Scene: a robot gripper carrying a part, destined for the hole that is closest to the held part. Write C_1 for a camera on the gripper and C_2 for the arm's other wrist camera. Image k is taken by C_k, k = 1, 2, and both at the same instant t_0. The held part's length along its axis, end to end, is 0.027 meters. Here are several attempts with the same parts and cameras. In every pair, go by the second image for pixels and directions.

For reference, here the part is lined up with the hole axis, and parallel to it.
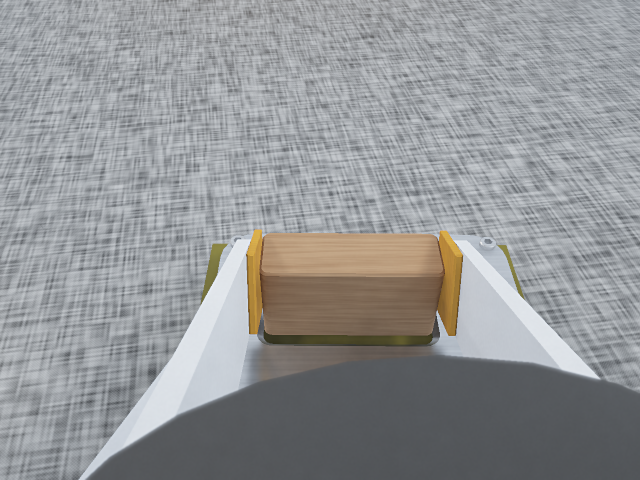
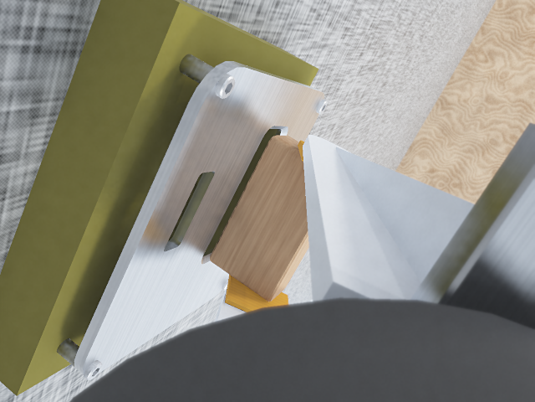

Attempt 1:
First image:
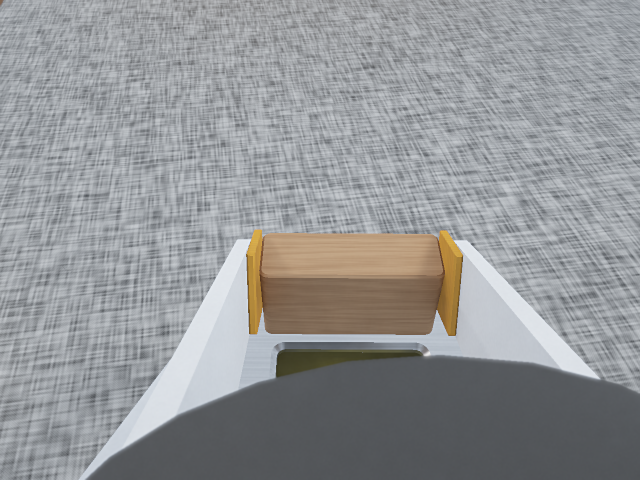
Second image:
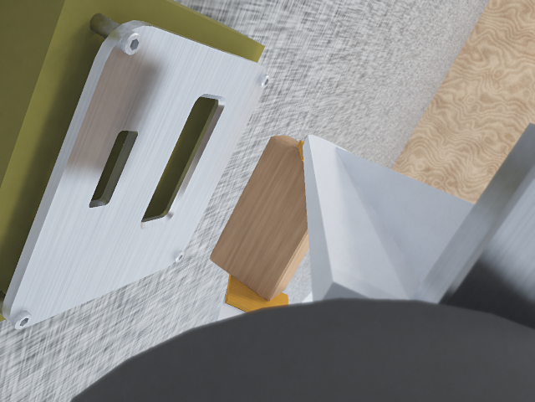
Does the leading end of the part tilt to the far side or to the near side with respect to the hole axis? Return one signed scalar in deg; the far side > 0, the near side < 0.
+1

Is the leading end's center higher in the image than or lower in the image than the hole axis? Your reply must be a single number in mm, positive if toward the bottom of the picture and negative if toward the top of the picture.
-2.6

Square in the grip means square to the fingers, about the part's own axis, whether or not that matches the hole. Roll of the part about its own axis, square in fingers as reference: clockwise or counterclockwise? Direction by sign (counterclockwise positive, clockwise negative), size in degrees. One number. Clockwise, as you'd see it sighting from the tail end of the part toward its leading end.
0

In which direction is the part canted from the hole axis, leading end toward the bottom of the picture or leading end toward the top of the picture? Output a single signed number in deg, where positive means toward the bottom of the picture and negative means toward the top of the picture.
0

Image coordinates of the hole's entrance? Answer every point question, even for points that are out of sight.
(183, 163)

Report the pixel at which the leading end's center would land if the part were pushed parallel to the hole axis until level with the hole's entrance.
(187, 158)

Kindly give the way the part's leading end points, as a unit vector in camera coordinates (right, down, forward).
[-0.81, -0.52, 0.28]

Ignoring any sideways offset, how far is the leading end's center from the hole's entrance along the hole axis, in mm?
28.8 mm

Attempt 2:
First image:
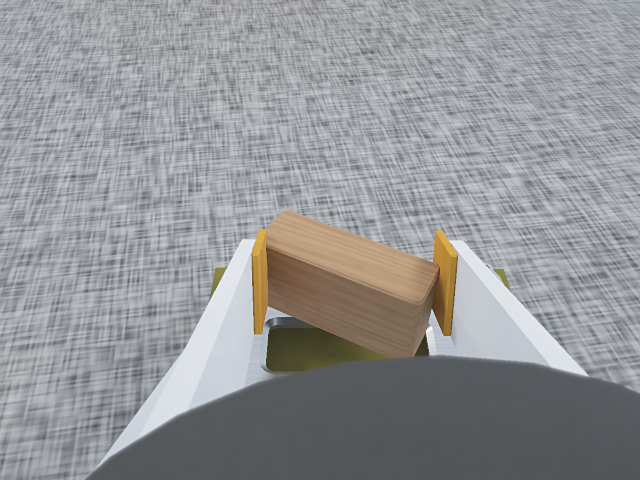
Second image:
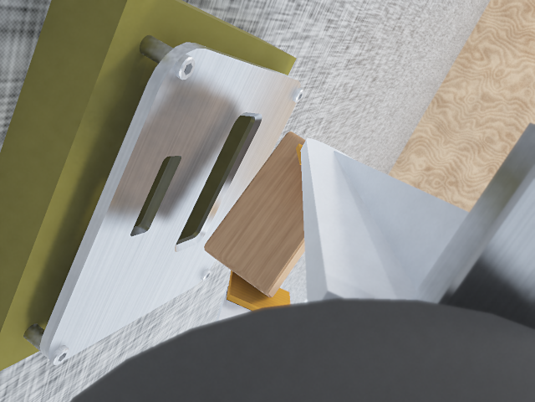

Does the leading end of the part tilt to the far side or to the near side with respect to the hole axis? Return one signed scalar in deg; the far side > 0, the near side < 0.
-1

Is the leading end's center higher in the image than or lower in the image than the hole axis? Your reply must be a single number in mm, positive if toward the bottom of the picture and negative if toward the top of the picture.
-3.1

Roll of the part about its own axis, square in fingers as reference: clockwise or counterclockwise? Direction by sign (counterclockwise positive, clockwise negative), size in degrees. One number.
-27

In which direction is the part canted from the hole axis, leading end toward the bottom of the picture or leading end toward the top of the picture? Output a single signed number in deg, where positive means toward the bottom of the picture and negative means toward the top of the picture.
-1

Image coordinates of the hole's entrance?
(218, 183)

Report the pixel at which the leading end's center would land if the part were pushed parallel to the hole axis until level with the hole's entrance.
(224, 177)

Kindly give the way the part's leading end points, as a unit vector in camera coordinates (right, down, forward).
[-0.81, -0.54, 0.23]

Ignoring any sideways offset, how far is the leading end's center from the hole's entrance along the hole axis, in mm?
11.4 mm

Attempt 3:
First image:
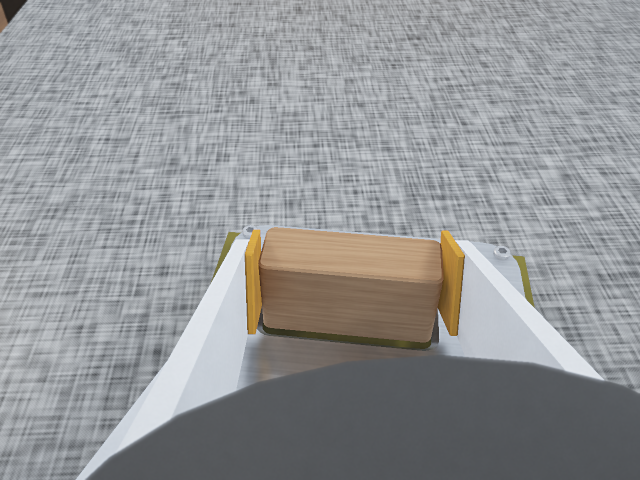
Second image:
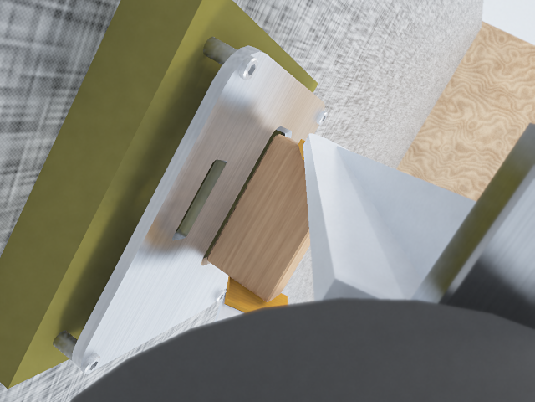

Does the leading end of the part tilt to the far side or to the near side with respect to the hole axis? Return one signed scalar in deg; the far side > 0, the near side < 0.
0

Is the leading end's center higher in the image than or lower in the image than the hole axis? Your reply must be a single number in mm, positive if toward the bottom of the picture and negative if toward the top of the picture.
0.0

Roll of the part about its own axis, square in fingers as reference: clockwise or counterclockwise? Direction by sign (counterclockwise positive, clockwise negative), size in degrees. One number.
-7

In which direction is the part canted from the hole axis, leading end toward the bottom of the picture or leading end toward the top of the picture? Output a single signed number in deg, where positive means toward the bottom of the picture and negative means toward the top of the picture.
0

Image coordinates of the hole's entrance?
(247, 197)

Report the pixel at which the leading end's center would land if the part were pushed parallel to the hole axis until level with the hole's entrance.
(247, 197)

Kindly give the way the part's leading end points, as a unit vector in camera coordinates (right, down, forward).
[-0.82, -0.52, 0.25]

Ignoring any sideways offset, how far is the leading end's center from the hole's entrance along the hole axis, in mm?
0.2 mm
